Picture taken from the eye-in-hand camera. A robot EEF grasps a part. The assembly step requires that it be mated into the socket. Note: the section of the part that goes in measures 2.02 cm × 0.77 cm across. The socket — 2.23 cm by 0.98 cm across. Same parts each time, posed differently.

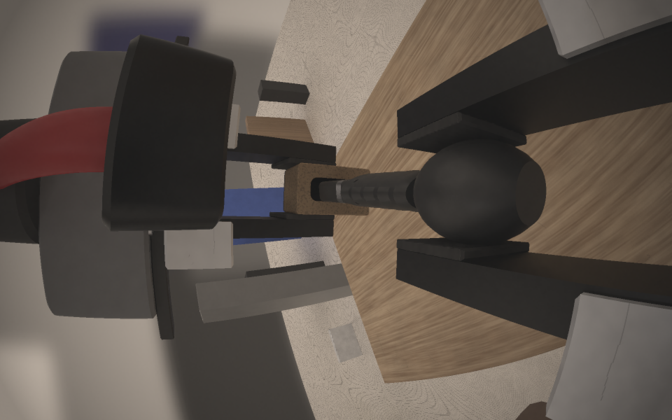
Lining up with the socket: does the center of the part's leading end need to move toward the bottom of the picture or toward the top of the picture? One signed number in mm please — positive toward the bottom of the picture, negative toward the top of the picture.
+0.1
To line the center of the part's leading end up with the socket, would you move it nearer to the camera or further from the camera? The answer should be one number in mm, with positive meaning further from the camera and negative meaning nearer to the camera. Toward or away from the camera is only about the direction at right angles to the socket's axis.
-0.1
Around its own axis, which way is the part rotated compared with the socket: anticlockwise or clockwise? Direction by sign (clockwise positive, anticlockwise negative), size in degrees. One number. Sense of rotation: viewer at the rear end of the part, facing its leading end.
-9
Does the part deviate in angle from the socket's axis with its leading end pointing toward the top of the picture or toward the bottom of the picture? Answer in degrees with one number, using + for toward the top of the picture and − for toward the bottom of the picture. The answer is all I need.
+3
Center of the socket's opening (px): (335, 190)
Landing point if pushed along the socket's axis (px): (336, 190)
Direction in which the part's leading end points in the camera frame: [-0.47, -0.07, 0.88]

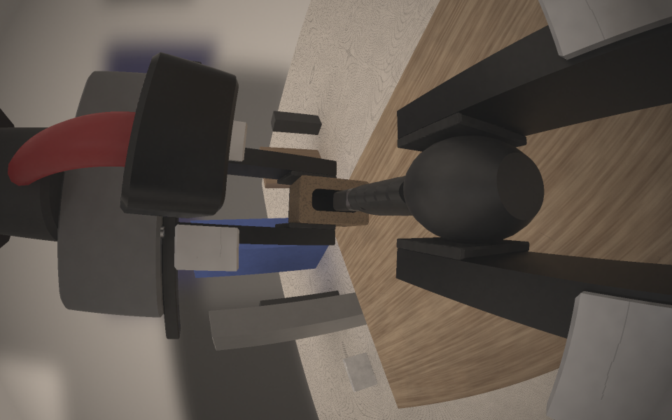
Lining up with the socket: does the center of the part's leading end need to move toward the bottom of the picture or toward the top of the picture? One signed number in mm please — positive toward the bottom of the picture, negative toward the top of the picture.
-2.9
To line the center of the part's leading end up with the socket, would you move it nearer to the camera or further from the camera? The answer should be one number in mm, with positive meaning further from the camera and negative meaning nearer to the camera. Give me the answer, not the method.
-3.7
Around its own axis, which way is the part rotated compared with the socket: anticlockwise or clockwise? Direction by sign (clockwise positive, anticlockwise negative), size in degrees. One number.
-1
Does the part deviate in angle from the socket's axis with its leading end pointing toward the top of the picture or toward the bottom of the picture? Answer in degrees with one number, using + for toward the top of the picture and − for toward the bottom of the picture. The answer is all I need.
+4
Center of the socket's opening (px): (336, 200)
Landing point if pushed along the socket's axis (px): (345, 204)
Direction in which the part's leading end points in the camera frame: [-0.34, 0.01, 0.94]

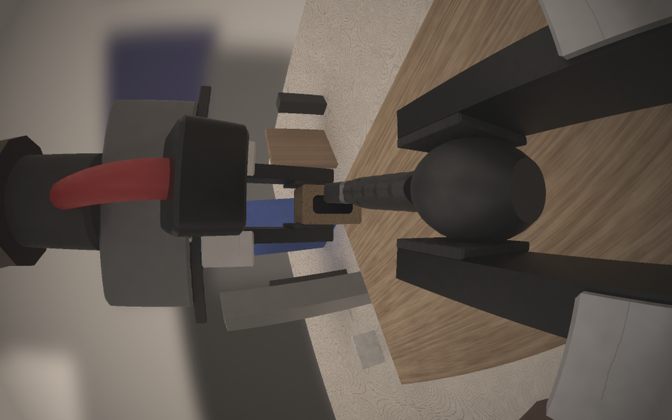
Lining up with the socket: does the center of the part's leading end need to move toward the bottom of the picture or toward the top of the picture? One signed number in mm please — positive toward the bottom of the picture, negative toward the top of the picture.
+4.0
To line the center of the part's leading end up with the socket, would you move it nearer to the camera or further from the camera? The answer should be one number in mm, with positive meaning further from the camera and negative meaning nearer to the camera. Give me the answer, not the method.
+5.3
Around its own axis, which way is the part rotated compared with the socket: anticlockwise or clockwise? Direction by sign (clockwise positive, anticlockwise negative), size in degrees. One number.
+1
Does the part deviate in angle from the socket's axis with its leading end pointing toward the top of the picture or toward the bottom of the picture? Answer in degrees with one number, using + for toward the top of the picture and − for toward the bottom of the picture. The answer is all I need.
+4
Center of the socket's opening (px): (333, 204)
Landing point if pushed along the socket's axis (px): (322, 198)
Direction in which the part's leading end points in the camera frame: [-0.43, -0.04, 0.90]

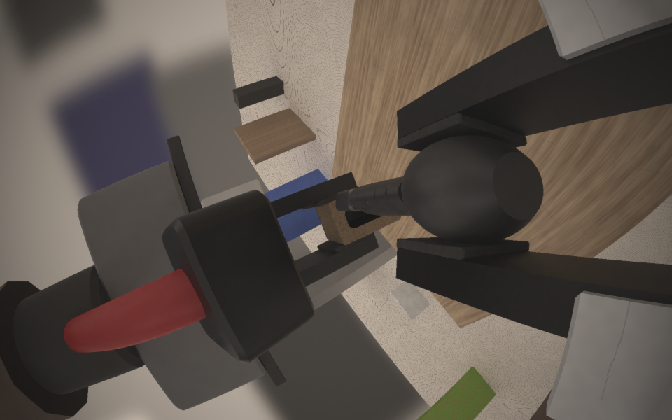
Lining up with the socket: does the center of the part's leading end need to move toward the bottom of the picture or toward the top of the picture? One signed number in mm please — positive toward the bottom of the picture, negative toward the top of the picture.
+4.3
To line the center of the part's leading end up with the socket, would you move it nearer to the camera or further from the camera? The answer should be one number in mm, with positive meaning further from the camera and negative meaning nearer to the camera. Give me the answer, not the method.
+9.7
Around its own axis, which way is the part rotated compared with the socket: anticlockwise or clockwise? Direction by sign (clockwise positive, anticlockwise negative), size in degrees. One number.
+23
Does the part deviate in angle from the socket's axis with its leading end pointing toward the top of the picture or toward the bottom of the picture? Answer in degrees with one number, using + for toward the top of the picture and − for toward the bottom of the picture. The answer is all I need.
0
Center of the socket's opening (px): (367, 211)
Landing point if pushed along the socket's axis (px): (347, 203)
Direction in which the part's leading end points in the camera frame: [-0.32, 0.01, 0.95]

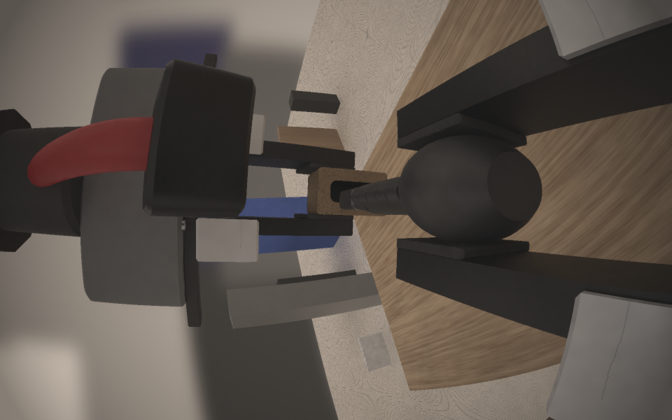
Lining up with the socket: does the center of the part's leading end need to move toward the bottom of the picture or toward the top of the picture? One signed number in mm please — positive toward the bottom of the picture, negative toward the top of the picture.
-4.2
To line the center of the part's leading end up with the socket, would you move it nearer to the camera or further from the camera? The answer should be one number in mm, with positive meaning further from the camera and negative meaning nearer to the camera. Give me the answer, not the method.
+0.8
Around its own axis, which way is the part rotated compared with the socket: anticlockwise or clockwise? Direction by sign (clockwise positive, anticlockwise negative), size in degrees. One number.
-1
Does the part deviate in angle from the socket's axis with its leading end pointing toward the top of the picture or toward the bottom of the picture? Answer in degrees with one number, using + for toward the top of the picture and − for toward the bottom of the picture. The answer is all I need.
0
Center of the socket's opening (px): (354, 192)
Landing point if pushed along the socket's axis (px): (353, 201)
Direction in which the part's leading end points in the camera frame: [-0.28, 0.01, 0.96]

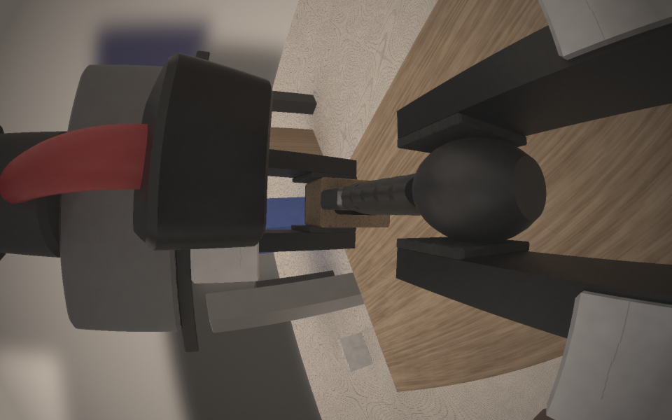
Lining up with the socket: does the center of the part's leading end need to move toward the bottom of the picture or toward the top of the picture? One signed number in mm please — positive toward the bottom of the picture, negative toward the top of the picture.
+1.7
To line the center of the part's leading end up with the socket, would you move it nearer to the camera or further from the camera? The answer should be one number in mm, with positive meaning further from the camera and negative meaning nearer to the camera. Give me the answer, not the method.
+8.7
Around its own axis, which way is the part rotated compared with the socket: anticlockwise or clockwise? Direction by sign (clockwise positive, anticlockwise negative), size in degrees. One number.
0
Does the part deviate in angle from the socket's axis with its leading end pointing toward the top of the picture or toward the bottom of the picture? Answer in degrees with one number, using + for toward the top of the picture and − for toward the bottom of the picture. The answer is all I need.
+1
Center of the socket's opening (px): (357, 203)
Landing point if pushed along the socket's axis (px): (338, 201)
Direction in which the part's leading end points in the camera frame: [-0.46, 0.01, 0.89]

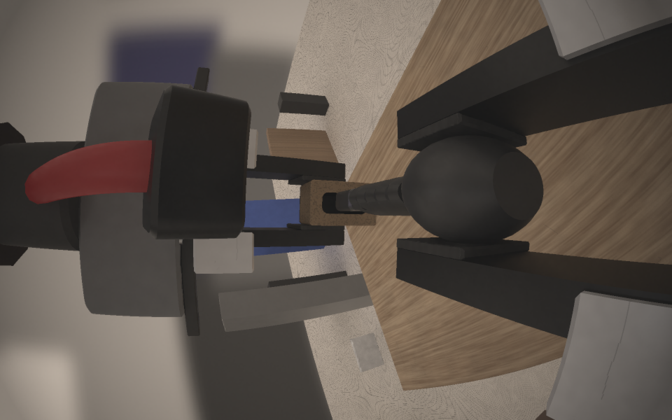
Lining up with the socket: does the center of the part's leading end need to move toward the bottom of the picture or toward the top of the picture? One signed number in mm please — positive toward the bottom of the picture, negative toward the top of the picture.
0.0
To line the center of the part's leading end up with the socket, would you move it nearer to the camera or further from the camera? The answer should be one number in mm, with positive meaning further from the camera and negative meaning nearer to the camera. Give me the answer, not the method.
0.0
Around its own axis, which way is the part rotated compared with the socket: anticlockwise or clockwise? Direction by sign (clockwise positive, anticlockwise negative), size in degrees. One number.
0
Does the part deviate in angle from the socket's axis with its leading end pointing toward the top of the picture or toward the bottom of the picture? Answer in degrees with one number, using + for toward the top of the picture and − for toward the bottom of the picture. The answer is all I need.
0
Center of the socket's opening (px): (345, 203)
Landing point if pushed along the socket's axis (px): (345, 203)
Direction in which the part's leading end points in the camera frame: [-0.32, 0.01, 0.95]

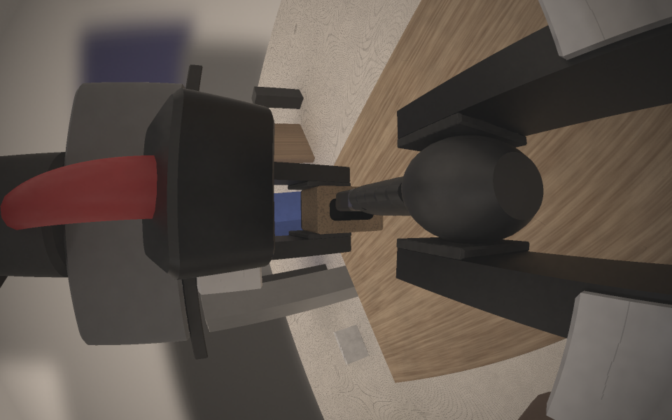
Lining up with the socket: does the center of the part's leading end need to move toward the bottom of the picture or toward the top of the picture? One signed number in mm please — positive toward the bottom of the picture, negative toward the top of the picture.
+3.0
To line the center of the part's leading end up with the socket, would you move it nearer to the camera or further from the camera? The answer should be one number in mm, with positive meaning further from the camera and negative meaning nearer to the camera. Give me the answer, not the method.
+2.1
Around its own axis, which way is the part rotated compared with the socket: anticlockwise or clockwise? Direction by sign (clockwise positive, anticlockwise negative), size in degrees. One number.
+3
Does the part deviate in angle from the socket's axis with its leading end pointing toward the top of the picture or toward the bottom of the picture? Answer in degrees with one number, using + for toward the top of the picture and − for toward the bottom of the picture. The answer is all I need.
-1
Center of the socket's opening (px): (352, 209)
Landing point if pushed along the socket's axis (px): (348, 202)
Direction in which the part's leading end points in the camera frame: [-0.32, 0.01, 0.95]
